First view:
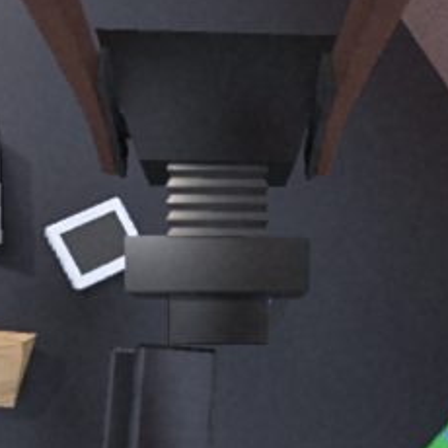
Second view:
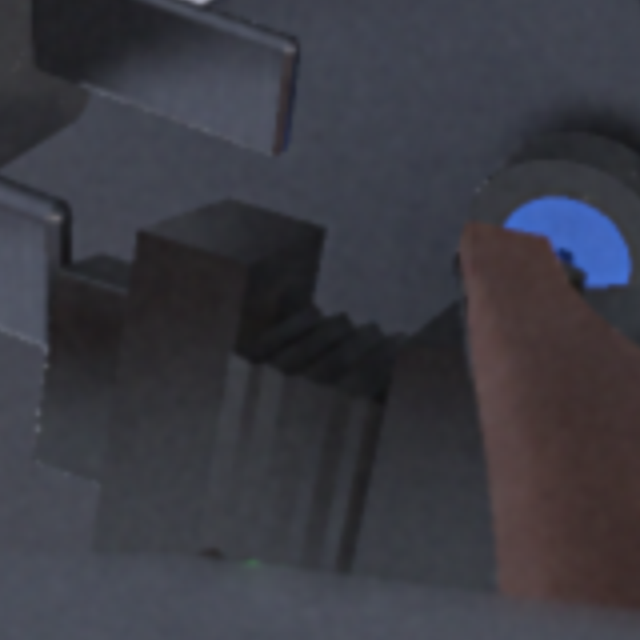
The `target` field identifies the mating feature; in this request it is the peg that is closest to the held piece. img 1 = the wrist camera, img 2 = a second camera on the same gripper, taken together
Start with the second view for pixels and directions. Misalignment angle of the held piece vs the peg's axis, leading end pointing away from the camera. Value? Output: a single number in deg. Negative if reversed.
+4
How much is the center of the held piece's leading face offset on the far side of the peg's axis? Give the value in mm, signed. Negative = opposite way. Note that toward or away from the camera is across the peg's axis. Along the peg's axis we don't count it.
+6.0
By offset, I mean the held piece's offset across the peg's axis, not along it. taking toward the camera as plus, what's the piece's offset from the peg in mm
-6.0 mm
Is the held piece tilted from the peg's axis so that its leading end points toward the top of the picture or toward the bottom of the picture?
Down
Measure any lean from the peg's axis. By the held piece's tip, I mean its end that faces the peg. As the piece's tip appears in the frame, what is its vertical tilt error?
Tip tilted down
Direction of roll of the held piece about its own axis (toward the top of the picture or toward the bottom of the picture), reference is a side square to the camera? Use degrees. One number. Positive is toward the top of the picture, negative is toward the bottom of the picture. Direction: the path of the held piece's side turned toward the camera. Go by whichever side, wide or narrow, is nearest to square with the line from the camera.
-28
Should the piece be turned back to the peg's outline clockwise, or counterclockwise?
counterclockwise
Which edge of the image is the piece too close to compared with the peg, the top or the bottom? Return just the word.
bottom
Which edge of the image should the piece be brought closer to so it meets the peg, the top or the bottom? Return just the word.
top
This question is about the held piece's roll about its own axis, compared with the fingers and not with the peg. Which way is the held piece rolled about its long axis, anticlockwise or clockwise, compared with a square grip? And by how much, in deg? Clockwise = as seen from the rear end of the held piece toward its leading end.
0°
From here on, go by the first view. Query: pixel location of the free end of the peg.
(178, 346)
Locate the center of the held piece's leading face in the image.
(218, 344)
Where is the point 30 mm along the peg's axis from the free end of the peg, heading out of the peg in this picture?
(186, 231)
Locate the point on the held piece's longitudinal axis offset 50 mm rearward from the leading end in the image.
(217, 154)
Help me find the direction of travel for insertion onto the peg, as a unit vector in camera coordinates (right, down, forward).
[-0.07, 1.00, -0.07]
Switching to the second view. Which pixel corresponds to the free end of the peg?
(66, 280)
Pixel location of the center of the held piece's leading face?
(66, 356)
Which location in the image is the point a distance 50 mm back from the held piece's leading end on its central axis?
(443, 483)
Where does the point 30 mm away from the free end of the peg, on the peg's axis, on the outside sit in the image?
(293, 368)
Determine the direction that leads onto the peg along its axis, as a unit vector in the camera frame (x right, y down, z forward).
[-0.93, -0.34, 0.12]
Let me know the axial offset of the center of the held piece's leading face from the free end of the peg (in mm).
1.2 mm
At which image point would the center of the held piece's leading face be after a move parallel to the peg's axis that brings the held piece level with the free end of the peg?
(57, 353)
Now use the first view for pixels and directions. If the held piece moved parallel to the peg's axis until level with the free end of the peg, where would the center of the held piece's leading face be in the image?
(218, 349)
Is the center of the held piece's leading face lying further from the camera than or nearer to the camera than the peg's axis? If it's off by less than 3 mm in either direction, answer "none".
none
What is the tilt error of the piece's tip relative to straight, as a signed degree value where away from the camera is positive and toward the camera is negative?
+2°
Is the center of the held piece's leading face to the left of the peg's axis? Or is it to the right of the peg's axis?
Right
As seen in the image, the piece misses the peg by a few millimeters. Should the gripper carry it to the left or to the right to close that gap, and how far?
To the left, 10.4 mm
